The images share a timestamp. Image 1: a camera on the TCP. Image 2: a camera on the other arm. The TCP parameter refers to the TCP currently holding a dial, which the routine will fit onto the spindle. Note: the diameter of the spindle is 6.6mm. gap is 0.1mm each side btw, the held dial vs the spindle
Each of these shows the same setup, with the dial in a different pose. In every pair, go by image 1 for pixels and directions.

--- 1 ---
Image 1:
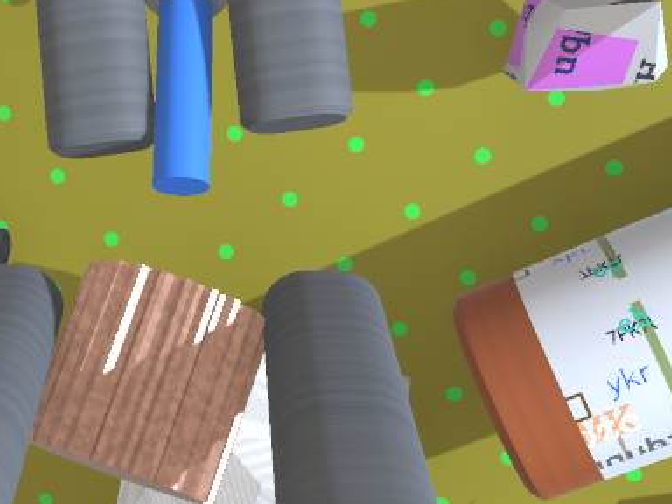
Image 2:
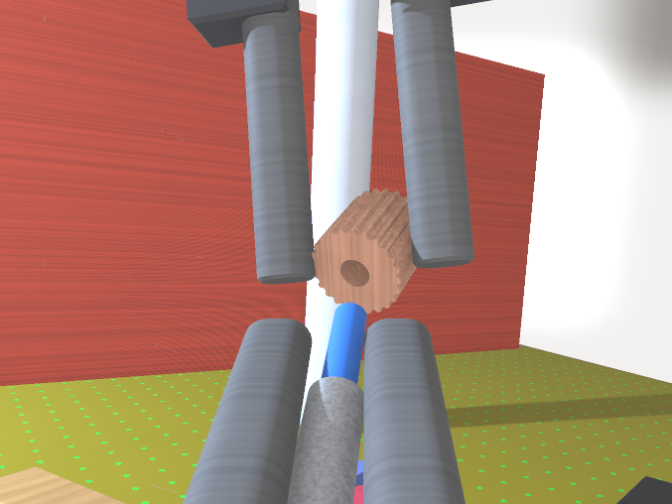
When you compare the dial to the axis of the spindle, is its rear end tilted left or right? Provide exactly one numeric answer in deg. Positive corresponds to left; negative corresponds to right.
+18

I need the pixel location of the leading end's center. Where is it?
(179, 297)

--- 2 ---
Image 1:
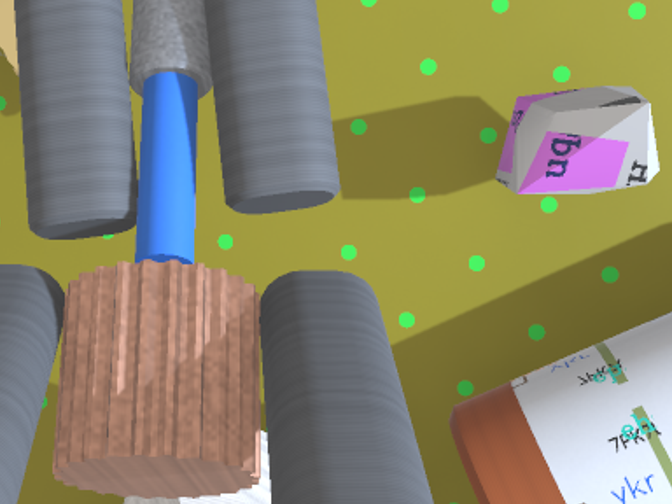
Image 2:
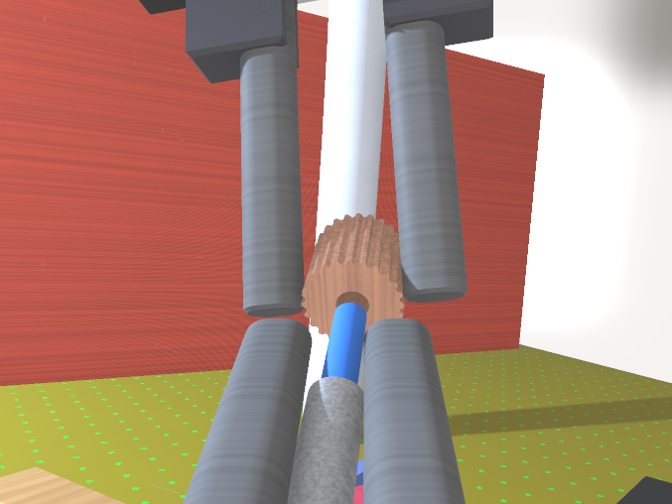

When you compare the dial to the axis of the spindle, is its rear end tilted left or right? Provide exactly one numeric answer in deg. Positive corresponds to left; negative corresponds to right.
0

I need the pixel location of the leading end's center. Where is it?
(163, 296)

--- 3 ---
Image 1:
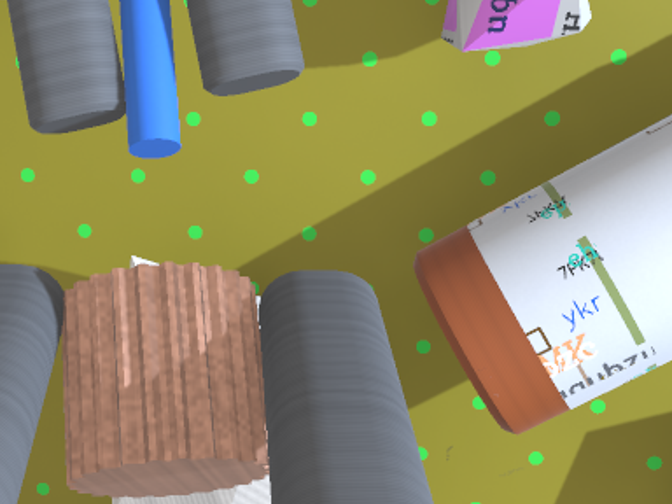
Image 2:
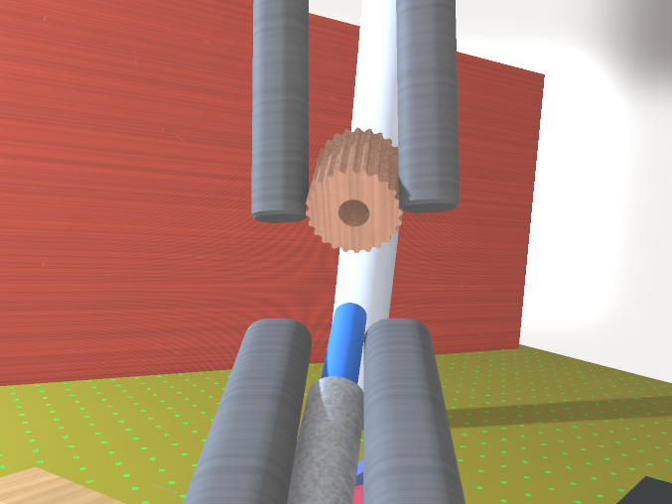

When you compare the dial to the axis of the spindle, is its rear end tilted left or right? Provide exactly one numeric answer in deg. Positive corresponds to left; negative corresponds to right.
0

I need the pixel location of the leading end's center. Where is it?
(158, 296)

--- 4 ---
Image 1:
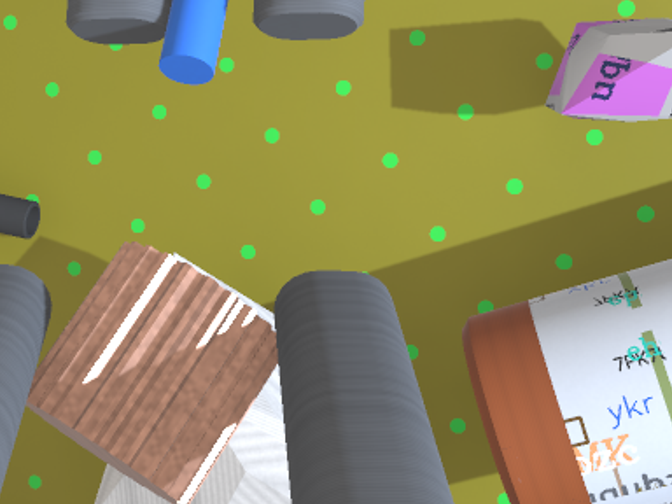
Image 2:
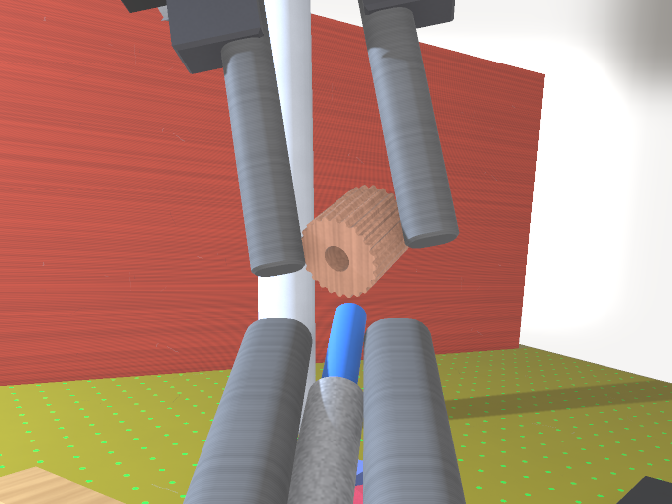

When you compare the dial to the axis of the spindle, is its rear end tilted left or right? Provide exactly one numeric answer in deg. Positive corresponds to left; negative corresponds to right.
+22

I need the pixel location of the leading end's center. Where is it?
(203, 298)

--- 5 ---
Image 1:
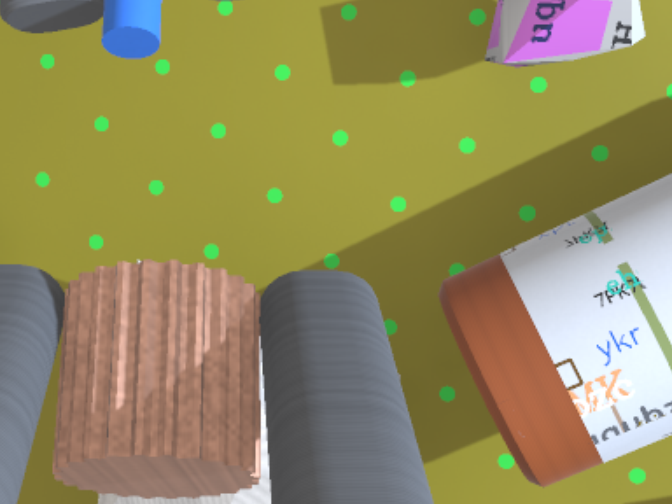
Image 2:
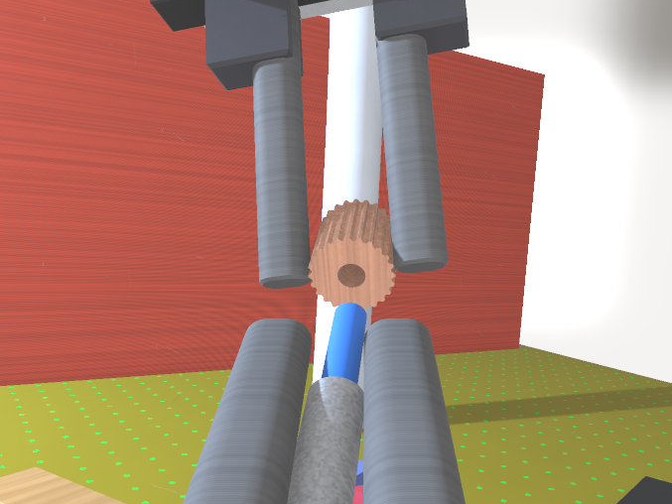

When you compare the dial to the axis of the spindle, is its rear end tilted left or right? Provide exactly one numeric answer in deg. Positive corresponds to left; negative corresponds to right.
0

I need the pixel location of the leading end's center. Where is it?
(163, 296)

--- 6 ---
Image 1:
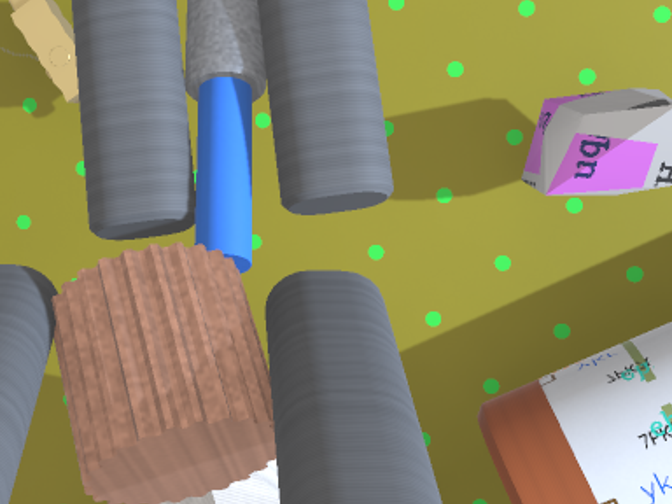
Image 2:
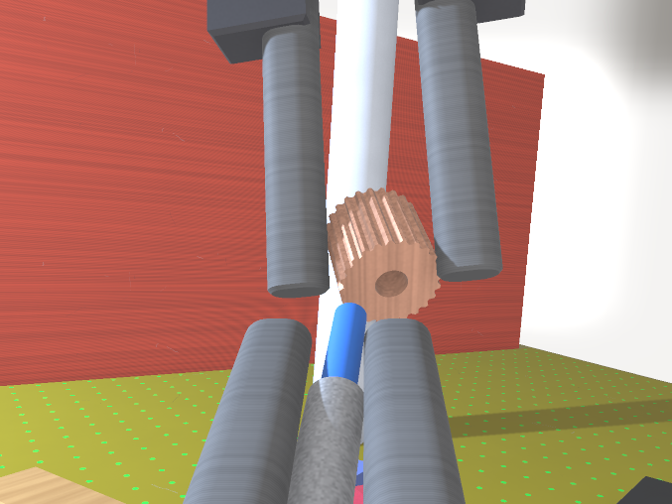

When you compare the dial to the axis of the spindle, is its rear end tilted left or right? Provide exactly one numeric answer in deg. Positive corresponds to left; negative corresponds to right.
-15

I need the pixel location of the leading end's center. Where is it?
(145, 296)
